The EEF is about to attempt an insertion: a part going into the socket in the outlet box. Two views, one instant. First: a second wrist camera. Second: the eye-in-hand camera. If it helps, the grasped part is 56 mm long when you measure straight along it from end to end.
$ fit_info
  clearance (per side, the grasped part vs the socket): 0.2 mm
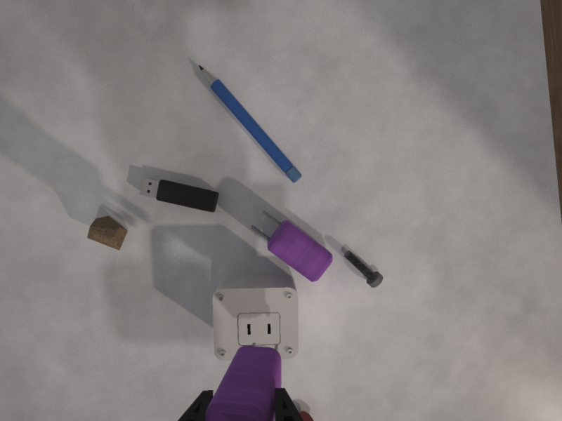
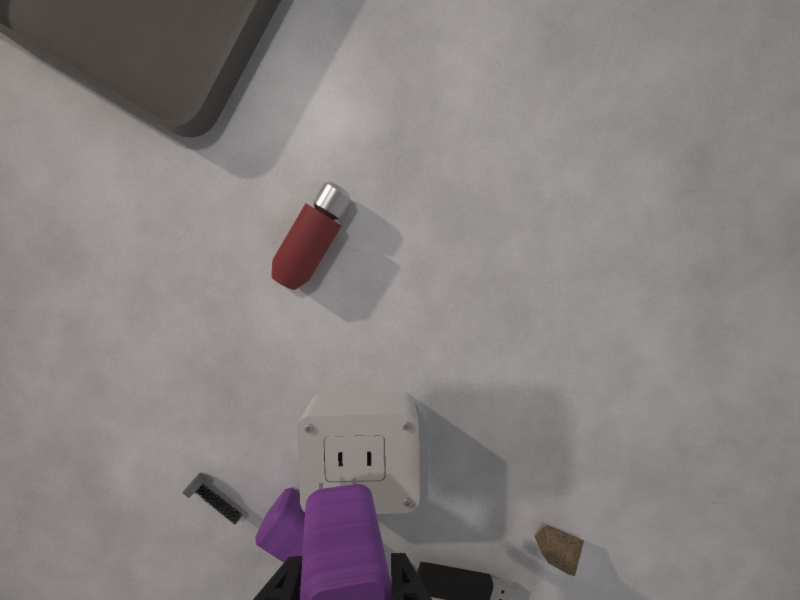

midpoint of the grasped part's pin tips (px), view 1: (265, 348)
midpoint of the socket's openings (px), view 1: (259, 329)
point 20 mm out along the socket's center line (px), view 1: (257, 347)
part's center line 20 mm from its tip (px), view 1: (257, 372)
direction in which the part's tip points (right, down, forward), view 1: [0.14, -0.07, 0.99]
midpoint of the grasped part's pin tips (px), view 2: (337, 487)
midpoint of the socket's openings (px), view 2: (354, 459)
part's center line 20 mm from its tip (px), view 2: (340, 523)
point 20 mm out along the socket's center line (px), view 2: (350, 486)
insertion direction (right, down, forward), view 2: [-0.03, -0.12, 0.99]
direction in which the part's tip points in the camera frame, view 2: [-0.20, -0.12, 0.97]
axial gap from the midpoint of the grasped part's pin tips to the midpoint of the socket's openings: 21.1 mm
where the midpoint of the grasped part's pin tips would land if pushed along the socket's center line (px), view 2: (344, 458)
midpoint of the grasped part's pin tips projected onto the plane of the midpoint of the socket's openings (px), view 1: (266, 329)

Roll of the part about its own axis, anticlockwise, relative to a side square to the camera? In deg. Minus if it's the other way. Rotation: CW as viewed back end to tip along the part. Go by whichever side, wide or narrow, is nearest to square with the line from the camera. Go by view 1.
19.1

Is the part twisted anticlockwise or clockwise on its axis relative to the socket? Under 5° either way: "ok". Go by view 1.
ok

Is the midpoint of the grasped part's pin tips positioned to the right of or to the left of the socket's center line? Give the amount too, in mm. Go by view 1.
4.7 mm right

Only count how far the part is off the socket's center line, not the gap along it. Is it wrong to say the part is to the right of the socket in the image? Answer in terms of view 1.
No

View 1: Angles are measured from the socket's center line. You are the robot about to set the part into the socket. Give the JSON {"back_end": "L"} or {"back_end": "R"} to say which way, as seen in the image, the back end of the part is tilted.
{"back_end": "L"}

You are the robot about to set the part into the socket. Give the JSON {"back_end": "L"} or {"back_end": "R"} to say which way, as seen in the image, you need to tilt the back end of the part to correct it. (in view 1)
{"back_end": "R"}
